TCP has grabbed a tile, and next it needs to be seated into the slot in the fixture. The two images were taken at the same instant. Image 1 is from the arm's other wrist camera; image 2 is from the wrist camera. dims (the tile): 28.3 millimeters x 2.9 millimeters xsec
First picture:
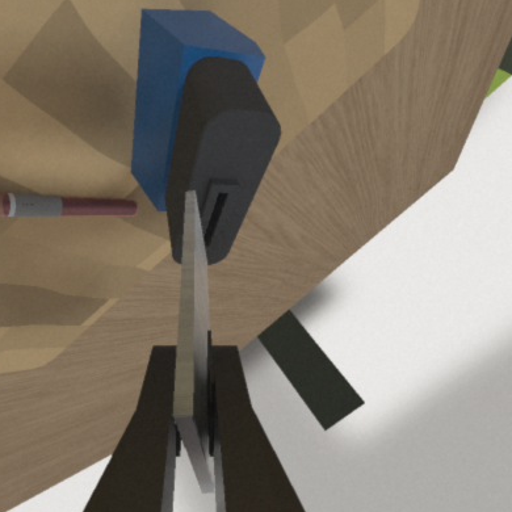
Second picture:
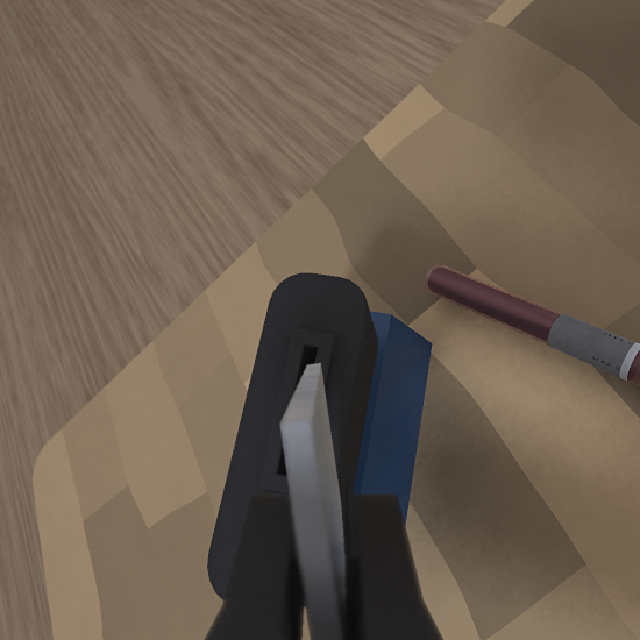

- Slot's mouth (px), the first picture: (213, 222)
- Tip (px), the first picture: (197, 228)
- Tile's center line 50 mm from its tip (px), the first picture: (197, 367)
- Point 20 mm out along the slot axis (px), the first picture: (225, 269)
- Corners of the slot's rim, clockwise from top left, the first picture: (219, 193), (228, 193), (208, 246), (201, 246)
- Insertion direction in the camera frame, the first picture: [-0.15, -0.75, 0.64]
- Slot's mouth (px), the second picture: (297, 408)
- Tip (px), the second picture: (323, 432)
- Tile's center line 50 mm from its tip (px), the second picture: (320, 517)
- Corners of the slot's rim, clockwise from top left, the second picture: (304, 344), (317, 346), (290, 476), (276, 473)
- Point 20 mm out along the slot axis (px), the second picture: (276, 394)
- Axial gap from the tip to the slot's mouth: 6.7 mm
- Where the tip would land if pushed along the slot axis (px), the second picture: (328, 435)
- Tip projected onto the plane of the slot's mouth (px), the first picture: (194, 213)
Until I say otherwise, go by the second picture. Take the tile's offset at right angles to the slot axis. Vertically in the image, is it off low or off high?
Low
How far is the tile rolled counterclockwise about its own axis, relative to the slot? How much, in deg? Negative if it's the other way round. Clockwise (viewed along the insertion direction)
18.6
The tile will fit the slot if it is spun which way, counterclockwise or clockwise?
clockwise
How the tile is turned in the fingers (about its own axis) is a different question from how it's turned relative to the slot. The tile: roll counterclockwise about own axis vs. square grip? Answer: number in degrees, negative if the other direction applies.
8.4
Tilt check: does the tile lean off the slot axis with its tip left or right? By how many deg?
Left, 8.4 degrees
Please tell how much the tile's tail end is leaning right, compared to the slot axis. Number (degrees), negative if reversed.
8.4
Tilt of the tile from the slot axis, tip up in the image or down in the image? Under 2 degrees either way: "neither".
Up
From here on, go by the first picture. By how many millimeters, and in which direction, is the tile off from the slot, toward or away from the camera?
6.9 mm toward the camera
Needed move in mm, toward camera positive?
-6.9 mm
